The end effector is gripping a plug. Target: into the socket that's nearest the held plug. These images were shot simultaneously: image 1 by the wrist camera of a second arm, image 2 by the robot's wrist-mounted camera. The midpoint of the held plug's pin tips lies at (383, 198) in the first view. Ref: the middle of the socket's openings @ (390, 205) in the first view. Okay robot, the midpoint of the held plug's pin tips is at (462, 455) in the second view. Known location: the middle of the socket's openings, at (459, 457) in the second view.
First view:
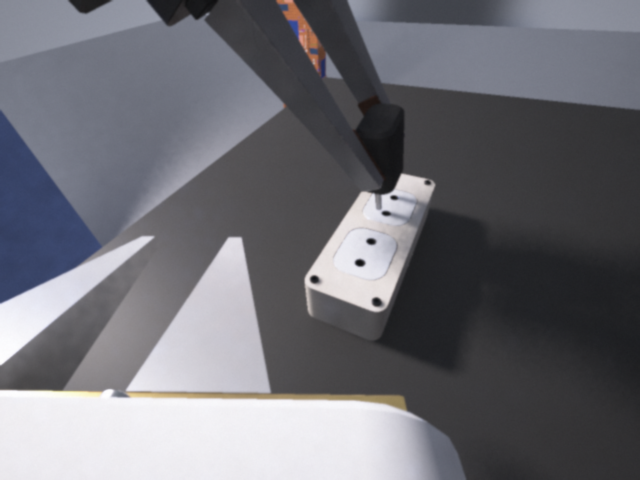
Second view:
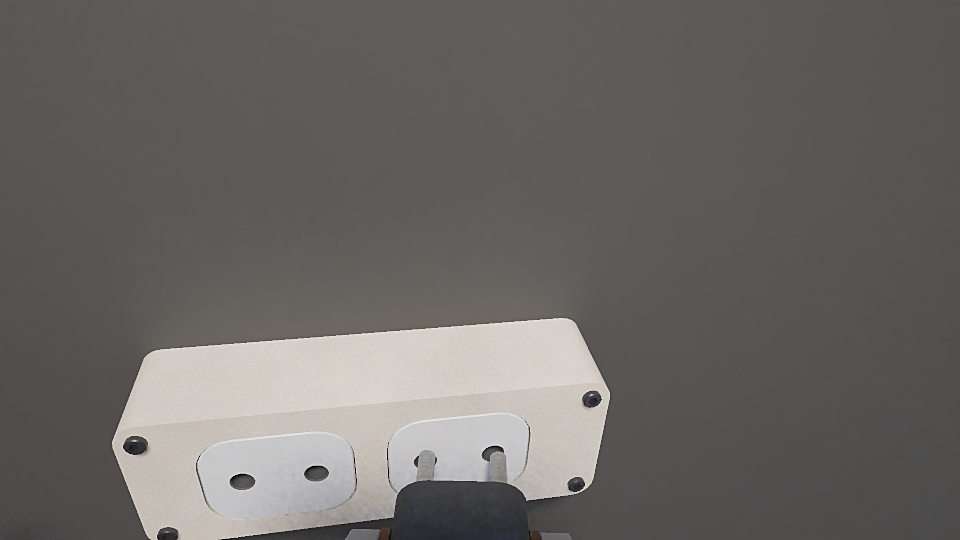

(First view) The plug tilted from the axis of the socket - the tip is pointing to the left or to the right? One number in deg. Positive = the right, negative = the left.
6.7
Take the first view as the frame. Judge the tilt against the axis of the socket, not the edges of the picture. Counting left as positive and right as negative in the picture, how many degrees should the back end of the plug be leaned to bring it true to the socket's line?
-6.7°
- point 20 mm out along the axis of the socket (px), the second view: (471, 518)
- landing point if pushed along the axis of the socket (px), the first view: (382, 203)
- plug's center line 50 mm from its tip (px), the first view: (380, 134)
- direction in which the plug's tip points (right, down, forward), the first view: [0.19, 0.62, 0.77]
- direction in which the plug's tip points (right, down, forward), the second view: [0.00, -0.48, 0.88]
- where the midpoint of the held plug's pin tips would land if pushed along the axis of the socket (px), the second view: (460, 444)
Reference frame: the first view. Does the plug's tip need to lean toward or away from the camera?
It needs to lean toward the camera.
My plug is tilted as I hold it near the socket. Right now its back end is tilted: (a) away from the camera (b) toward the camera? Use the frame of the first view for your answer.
b
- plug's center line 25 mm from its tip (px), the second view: (460, 532)
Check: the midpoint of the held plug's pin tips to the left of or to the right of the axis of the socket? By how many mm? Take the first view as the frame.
left, 5.2 mm
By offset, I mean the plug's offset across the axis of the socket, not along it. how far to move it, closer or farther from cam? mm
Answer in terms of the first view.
closer, 1.3 mm
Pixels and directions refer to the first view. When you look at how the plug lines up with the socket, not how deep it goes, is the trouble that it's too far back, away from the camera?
Yes
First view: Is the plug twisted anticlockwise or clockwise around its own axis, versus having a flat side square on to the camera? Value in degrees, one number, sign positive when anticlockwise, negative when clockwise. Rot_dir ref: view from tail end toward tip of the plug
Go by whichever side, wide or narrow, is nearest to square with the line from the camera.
-19.9
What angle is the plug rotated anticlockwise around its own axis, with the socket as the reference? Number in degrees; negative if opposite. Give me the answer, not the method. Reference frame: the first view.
0.0
